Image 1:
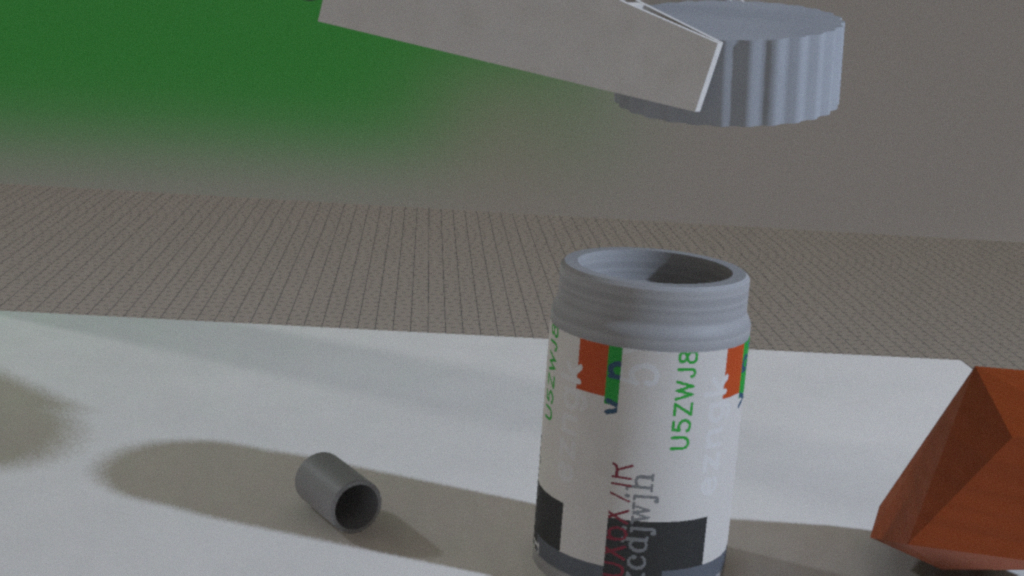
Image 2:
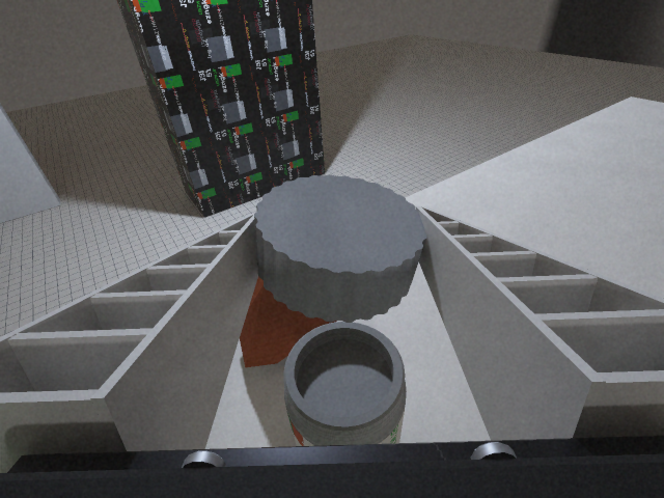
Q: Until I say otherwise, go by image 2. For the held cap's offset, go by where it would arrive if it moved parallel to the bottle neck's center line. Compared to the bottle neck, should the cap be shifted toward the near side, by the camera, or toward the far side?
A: Toward the near side, 16 mm.

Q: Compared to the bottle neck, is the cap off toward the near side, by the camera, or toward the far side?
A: Toward the far side, 16 mm.

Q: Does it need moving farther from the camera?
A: No.

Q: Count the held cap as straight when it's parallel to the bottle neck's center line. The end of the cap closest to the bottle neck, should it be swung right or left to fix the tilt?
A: It should be swung right.

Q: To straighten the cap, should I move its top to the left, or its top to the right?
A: Top to the left

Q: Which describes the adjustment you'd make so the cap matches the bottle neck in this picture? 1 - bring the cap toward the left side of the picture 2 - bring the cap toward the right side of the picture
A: 2

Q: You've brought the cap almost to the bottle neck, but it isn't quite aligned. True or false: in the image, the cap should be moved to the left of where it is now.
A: False
